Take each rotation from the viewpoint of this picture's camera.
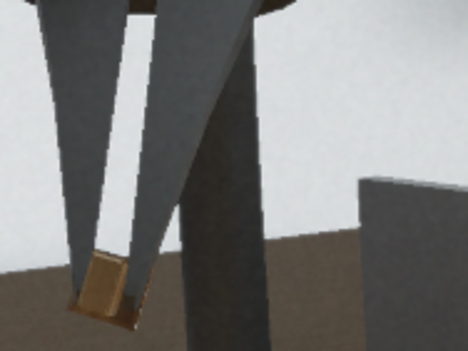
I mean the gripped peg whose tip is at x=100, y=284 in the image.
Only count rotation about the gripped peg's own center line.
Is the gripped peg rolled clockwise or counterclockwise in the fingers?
Clockwise

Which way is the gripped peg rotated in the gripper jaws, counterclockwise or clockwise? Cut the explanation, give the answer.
Clockwise
